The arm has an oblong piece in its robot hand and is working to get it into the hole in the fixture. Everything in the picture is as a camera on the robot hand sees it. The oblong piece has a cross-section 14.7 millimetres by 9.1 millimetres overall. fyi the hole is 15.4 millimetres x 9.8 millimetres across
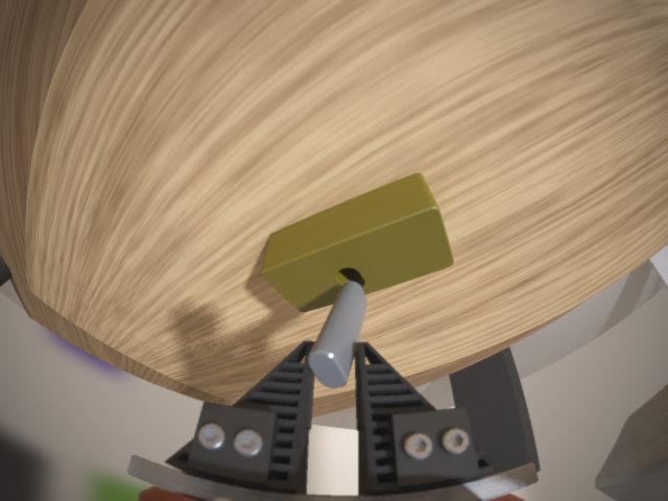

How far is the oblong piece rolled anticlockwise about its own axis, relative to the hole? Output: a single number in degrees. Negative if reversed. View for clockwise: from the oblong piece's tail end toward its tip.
0.8

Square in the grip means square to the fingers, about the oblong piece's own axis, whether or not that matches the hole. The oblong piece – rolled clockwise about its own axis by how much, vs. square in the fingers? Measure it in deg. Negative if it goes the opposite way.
-25.9

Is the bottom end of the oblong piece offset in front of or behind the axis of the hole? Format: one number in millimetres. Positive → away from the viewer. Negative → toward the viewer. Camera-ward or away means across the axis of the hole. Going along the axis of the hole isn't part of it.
1.5

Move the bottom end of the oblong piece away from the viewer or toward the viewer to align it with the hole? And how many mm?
1.5 mm toward

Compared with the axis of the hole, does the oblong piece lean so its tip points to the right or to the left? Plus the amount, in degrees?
11.1° right

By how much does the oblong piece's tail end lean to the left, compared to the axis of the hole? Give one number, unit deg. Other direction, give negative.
11.1

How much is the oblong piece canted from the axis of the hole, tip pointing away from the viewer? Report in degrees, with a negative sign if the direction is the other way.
26.8

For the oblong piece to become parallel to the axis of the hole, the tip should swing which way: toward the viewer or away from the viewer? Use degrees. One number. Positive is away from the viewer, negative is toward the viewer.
-26.8

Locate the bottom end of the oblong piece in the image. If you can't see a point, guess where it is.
(354, 296)

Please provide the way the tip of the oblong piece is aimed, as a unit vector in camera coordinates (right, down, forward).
[0.23, -0.31, 0.92]

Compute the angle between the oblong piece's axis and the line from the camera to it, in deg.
29.2

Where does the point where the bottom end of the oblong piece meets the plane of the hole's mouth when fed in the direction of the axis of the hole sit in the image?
(353, 281)
